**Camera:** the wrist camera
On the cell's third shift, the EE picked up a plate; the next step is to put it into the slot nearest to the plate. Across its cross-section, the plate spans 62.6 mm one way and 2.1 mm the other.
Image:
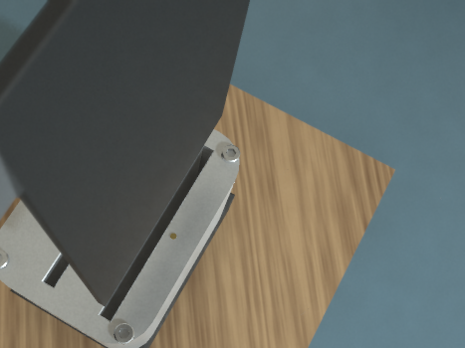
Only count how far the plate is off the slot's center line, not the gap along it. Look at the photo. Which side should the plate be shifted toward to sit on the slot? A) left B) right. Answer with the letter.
A

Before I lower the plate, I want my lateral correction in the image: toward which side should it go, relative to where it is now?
The left.
